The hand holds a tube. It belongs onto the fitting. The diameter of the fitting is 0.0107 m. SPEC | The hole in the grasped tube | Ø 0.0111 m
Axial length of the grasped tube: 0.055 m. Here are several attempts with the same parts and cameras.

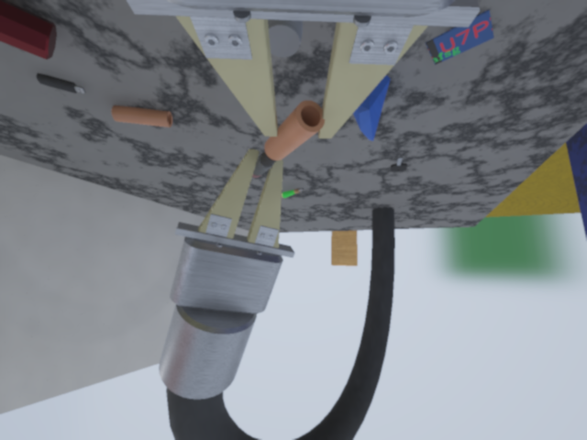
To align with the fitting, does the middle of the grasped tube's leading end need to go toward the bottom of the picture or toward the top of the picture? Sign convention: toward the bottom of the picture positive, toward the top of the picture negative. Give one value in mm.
+0.9

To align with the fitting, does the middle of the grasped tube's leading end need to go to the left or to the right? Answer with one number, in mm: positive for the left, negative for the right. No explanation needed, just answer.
-1.3

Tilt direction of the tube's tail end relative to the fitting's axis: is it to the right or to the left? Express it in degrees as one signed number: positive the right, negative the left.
0

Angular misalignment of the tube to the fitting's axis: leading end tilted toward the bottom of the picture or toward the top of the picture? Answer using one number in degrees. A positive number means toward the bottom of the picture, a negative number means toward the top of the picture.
0

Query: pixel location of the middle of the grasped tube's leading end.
(275, 149)

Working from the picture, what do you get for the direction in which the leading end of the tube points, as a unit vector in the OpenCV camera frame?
[-0.40, 0.07, 0.91]

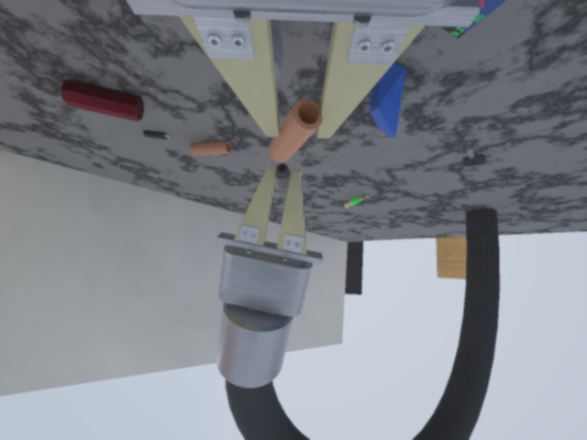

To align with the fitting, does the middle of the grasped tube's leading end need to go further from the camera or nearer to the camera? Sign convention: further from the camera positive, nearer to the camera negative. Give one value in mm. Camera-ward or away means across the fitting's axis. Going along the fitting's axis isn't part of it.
-4.4

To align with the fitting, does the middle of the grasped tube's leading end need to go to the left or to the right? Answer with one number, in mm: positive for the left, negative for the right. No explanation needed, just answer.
+0.7

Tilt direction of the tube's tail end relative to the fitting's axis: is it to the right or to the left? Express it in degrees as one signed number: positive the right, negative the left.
+18

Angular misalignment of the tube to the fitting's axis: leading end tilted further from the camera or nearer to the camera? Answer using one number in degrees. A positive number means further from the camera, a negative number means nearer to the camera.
+3

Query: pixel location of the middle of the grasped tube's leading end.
(280, 150)

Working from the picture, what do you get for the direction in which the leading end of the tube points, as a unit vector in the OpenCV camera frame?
[-0.32, 0.10, 0.94]

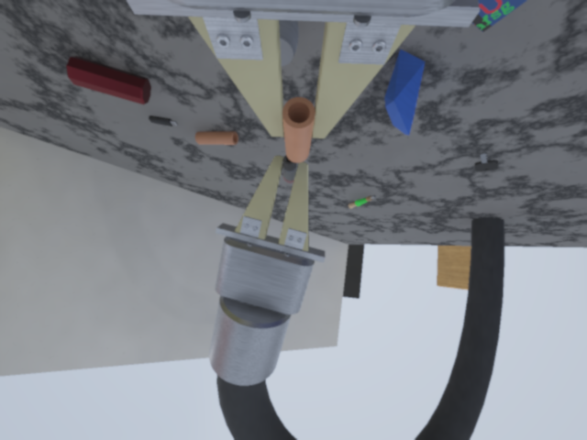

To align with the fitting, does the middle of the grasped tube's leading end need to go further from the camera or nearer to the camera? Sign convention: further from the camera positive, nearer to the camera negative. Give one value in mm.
+0.1

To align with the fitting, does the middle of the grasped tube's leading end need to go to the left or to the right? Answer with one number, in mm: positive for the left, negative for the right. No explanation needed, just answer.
+6.1

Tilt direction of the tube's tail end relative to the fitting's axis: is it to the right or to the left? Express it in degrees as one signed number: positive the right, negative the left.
0

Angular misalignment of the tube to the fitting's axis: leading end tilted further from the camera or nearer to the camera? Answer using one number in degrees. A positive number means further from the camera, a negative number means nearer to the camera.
0

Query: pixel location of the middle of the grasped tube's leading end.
(297, 151)

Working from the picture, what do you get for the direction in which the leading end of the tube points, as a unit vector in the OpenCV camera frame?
[-0.01, 0.11, 0.99]

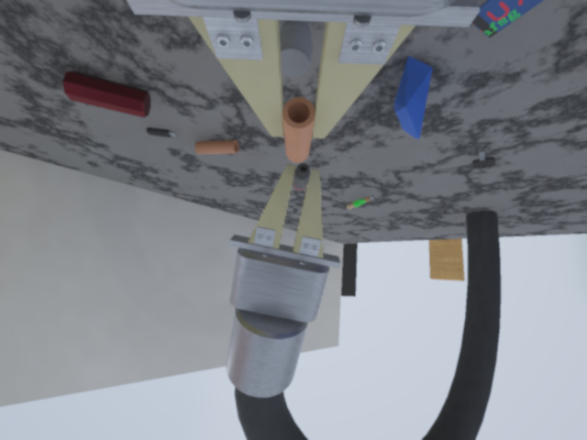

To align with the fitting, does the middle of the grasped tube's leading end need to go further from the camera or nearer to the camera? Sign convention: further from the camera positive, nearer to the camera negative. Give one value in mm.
-5.7

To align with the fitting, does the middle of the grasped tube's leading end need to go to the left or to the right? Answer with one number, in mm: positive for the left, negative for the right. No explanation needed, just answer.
-6.7

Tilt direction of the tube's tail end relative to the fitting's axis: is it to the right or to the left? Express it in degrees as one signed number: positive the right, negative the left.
-2

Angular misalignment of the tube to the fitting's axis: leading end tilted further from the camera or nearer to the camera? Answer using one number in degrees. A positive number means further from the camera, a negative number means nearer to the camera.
+1

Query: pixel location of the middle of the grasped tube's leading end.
(297, 151)

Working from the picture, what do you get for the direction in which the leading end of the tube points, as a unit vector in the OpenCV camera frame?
[-0.01, 0.11, 0.99]

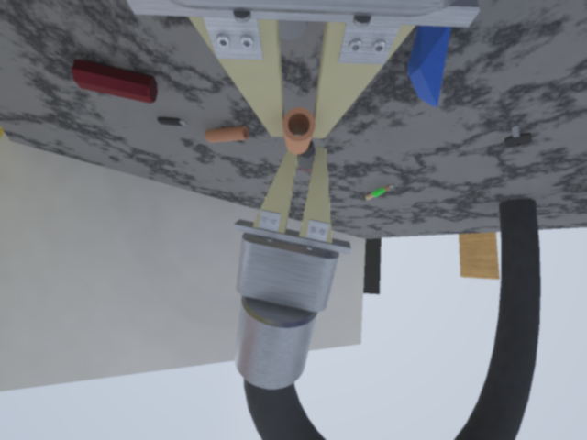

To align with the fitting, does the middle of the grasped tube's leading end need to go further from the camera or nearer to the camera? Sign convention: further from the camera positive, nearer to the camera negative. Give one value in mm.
-0.5

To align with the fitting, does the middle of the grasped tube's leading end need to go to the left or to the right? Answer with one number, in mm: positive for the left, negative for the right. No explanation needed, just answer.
-6.7

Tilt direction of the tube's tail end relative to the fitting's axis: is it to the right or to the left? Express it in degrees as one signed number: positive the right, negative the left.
+2

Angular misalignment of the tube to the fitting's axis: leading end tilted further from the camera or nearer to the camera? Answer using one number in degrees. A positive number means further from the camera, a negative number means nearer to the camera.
+13

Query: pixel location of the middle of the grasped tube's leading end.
(297, 142)

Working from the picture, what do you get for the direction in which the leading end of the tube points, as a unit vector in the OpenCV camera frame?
[-0.01, -0.12, 0.99]

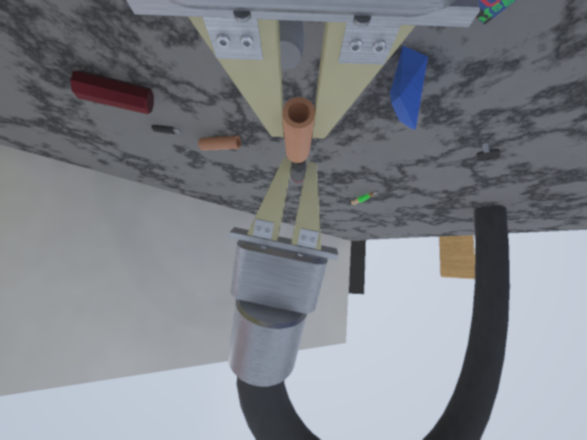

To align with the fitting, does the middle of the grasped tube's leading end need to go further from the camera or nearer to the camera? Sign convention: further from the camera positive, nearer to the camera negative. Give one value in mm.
+0.3

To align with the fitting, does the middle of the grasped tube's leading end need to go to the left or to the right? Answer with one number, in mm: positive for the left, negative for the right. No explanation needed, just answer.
-1.6

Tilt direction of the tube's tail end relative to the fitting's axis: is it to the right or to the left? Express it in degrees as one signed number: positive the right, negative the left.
0

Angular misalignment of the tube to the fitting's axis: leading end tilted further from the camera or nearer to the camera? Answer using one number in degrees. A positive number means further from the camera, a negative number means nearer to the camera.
0

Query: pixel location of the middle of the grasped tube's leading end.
(297, 151)

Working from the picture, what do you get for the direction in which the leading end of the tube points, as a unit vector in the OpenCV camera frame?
[-0.01, 0.11, 0.99]

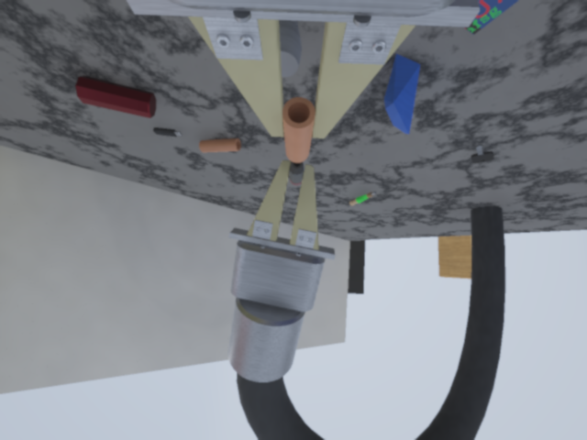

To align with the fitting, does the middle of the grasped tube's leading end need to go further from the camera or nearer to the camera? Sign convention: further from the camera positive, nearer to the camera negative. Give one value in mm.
0.0

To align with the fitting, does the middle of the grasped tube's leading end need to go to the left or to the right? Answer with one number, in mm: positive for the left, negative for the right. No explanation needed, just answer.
0.0

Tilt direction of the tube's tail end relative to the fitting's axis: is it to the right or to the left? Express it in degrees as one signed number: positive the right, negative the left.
0

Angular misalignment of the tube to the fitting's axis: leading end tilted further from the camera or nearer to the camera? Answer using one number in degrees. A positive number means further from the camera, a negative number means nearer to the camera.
0

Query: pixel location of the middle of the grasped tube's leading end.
(297, 151)

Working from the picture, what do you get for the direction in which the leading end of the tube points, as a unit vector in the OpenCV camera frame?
[-0.01, 0.11, 0.99]

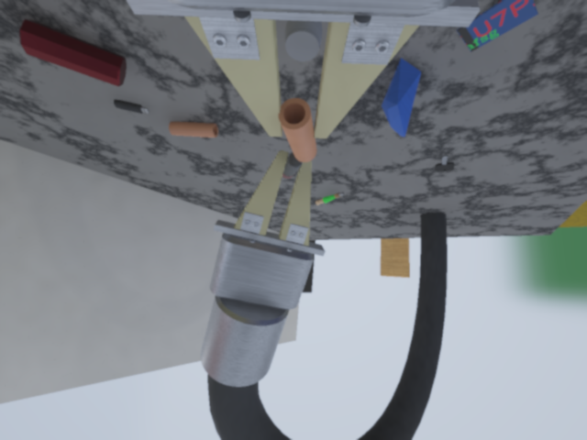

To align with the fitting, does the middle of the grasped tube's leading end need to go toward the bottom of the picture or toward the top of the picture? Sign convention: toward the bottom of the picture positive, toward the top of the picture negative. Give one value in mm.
-3.8

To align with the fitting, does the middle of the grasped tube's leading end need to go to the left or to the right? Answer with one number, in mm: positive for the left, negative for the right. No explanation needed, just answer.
0.0

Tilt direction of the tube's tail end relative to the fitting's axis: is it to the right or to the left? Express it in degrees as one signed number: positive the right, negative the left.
-20

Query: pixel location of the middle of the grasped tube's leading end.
(305, 151)

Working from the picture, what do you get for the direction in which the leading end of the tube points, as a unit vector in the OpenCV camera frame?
[0.13, 0.09, 0.99]
